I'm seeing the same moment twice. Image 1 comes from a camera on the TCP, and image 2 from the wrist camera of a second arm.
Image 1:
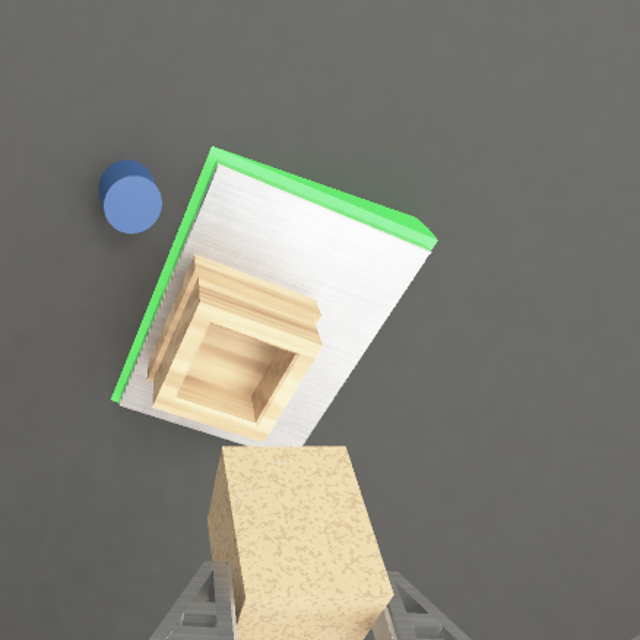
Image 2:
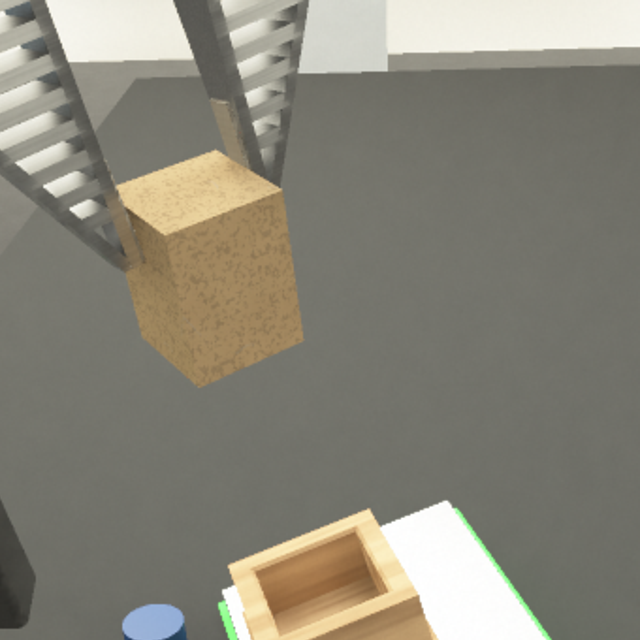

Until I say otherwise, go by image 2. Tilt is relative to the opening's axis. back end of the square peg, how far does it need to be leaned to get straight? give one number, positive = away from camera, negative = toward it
+7.3°

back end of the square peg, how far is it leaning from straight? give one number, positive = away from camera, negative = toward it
-7.3°

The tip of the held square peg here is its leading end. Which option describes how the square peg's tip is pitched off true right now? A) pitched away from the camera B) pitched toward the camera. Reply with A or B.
A

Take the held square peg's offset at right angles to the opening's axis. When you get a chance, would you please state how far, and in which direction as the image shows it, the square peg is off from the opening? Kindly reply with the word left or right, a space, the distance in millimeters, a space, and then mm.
left 1.8 mm

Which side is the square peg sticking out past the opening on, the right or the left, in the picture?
left

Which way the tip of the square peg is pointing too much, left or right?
It points too much to the left.

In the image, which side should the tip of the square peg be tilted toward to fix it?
Right

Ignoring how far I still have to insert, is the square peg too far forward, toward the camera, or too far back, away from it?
It's too far back.

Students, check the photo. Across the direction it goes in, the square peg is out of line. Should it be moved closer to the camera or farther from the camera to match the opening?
Closer

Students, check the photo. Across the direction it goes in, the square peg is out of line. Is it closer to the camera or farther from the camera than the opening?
Farther

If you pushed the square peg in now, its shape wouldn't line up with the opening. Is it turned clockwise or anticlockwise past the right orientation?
It's turned anticlockwise past it.
